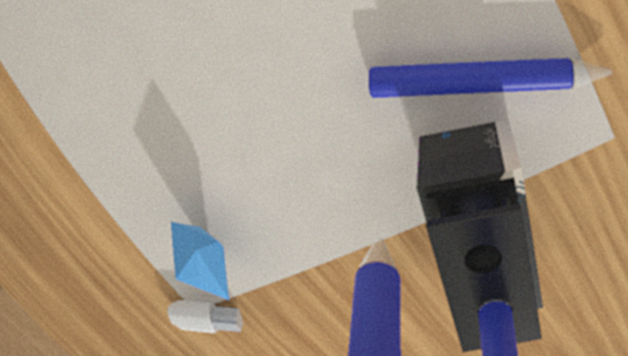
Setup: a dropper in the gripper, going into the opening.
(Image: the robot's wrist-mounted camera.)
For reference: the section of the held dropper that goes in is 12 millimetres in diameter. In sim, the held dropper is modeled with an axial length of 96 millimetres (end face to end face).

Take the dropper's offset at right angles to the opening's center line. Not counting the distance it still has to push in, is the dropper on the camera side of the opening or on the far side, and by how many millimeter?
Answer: On the camera side, 22 mm.
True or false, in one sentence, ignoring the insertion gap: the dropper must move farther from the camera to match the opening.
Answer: True, it must move farther from the camera.
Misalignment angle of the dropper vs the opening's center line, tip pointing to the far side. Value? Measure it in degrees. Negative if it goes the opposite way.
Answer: 1
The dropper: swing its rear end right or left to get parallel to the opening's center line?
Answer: left
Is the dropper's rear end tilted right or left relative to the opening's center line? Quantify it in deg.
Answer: 3° right
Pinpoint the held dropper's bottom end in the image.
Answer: (379, 240)
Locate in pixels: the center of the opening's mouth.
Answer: (483, 259)
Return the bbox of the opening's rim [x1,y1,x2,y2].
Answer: [464, 244, 502, 273]
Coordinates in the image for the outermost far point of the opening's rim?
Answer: (482, 273)
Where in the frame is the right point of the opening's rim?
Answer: (502, 258)
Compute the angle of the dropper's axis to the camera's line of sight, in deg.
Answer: 37
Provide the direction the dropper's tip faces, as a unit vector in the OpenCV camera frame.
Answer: [-0.04, -0.39, 0.92]
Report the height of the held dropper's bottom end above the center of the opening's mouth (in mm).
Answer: 18
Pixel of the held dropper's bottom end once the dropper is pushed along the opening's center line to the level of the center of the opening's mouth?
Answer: (383, 206)
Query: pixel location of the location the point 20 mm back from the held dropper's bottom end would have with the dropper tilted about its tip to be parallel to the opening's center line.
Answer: (373, 286)
